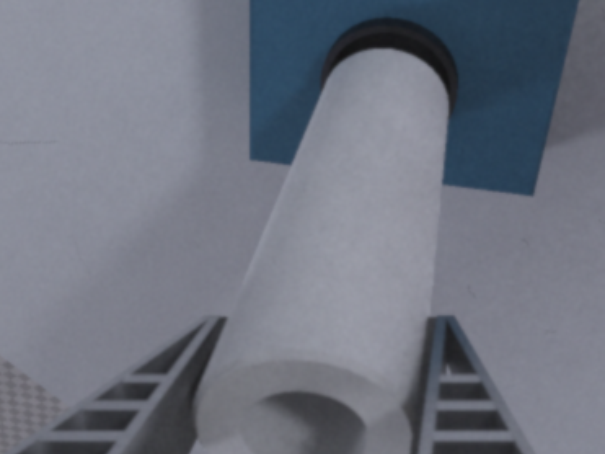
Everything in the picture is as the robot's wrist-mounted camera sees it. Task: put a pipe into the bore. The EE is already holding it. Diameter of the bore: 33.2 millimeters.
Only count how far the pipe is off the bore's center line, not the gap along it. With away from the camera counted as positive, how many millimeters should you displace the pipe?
-1 mm
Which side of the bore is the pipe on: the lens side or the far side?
the far side
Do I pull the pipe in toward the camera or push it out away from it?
Pull it in toward the camera, 1 mm.
